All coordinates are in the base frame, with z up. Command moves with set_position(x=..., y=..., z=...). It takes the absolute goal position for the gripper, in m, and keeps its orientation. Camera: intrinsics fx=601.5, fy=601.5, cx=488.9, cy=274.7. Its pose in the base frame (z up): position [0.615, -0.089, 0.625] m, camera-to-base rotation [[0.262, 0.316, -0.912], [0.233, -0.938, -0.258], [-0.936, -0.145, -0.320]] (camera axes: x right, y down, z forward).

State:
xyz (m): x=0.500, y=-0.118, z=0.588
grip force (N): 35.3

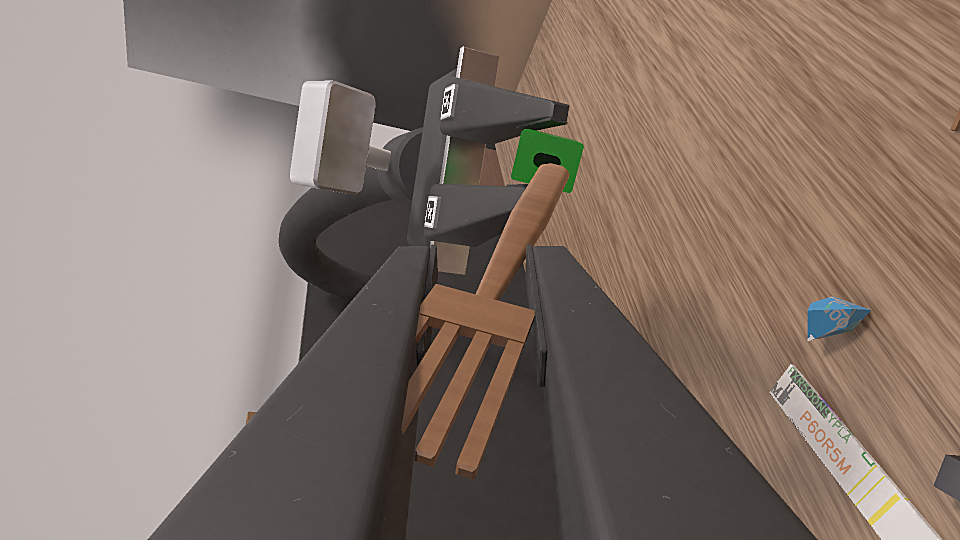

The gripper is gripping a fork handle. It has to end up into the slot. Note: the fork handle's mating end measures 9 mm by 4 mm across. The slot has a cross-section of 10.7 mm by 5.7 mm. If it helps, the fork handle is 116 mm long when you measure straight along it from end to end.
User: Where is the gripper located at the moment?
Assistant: x=0.500, y=-0.118, z=0.588
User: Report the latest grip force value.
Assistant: 35.3 N
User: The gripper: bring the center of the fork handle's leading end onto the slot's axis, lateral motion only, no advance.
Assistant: set_position(x=0.499, y=-0.120, z=0.590)
